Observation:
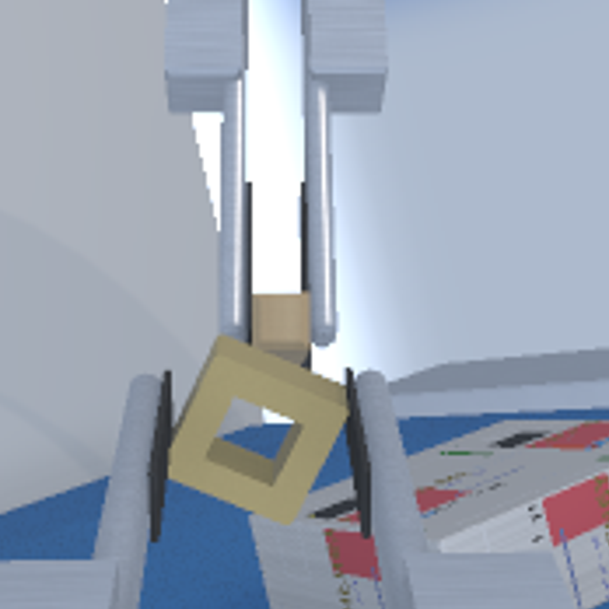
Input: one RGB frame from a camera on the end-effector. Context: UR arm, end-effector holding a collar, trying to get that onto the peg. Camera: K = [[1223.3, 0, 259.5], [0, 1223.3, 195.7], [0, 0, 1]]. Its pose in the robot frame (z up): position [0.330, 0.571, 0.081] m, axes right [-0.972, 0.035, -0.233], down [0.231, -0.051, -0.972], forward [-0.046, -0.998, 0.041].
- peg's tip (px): (280, 320)
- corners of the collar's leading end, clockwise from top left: (218, 331), (348, 385), (290, 499), (163, 448)
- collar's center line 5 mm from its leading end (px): (254, 433)
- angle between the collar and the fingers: 1.9°
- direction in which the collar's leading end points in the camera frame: [0.02, -0.29, 0.96]
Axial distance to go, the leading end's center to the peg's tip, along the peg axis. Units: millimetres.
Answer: Can't tell exactly when looking along the axis: probably 0 to 19 mm. A look from the side would help.
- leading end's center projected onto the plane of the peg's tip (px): (255, 417)
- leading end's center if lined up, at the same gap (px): (281, 316)
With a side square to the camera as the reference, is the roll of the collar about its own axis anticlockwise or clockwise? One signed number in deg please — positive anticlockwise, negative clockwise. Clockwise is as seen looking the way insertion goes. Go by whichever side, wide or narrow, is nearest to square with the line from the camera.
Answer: -20.7
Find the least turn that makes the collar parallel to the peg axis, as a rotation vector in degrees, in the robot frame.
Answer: [27, -1, 8]
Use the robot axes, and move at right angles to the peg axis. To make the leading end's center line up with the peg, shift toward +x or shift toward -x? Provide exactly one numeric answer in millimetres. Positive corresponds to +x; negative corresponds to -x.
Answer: -7.2
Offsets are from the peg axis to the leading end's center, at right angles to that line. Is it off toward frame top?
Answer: No
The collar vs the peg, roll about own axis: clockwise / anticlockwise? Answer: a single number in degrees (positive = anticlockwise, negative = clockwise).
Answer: -24.3
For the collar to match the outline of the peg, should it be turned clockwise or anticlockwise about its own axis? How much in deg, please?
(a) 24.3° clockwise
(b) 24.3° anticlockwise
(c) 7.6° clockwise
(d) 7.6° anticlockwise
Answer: b
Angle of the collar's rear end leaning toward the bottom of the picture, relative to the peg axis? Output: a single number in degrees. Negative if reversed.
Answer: 27.9
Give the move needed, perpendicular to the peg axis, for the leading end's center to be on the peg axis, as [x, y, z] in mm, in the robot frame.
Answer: [-7.2, -1.9, 13.2]
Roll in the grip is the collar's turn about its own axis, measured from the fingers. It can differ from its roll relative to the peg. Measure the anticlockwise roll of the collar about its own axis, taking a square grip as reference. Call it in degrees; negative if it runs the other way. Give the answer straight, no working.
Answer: -24.7
